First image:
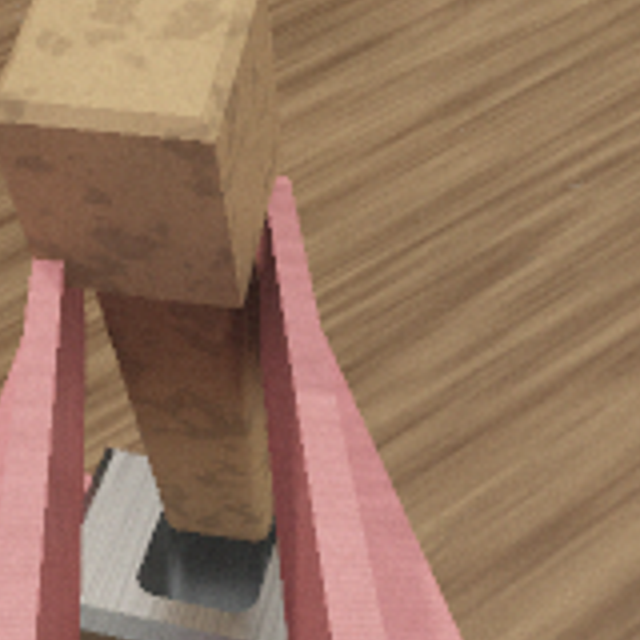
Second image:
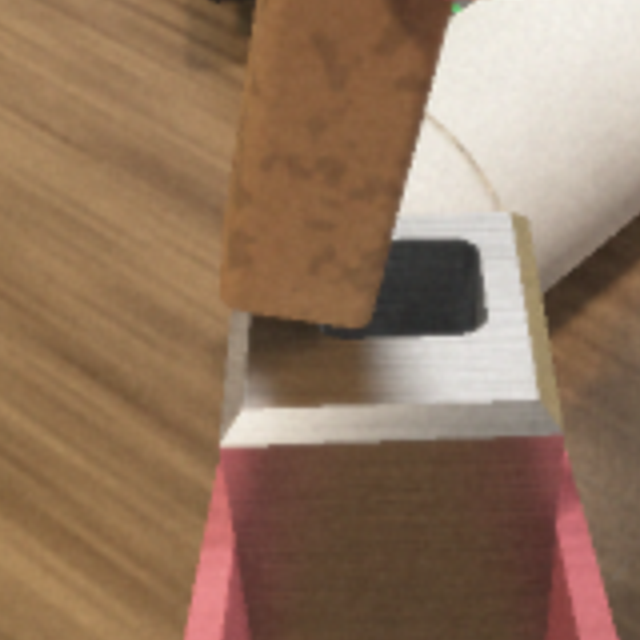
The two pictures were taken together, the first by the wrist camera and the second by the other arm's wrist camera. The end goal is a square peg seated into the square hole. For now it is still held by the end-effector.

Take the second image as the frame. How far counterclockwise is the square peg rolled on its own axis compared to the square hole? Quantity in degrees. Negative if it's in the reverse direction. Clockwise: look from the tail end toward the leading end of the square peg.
1.8

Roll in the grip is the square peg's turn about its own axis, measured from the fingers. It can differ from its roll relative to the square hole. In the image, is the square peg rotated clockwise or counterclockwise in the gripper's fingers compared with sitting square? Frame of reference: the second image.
clockwise

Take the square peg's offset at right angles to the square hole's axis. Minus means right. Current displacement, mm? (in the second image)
7.5 mm

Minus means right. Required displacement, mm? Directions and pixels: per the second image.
-7.5 mm

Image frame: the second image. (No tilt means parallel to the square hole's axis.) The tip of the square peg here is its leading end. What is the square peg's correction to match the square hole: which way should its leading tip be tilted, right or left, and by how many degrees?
Right, 14.1 degrees

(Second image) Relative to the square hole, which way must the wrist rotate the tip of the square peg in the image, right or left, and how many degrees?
Right, 14.1 degrees

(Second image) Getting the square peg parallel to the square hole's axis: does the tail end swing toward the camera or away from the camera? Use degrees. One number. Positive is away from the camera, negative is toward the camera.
2.9

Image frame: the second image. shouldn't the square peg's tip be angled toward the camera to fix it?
yes
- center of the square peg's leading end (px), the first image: [225, 487]
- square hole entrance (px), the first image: [208, 554]
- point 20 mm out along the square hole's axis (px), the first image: [206, 415]
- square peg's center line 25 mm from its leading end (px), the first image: [196, 355]
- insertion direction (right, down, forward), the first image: [0.00, 0.74, 0.68]
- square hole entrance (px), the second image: [400, 286]
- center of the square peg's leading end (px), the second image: [296, 271]
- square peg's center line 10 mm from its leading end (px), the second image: [320, 149]
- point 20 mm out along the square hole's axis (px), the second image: [392, 13]
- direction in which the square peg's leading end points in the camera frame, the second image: [-0.23, 0.62, 0.75]
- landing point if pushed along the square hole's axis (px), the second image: [297, 291]
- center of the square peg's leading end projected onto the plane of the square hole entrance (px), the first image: [225, 498]
